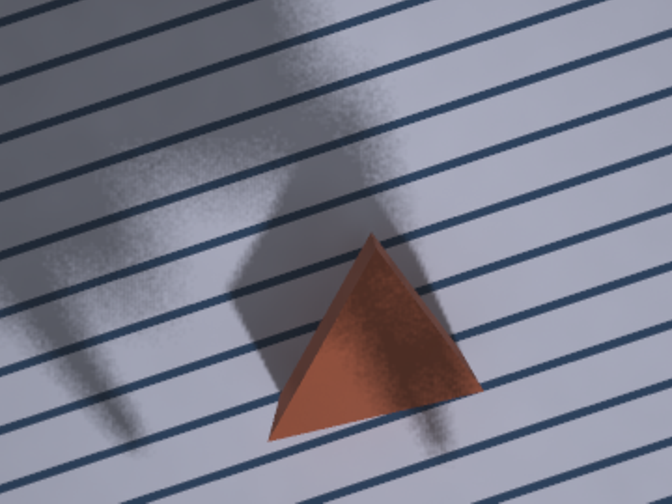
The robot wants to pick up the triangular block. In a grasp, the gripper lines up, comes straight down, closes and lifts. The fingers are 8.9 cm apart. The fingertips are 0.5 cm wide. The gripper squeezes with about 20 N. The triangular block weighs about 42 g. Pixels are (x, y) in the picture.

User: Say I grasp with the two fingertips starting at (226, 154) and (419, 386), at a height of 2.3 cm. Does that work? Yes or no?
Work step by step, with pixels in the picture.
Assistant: Way in: a finger hits the triangular block at (431, 397).
Answer: No
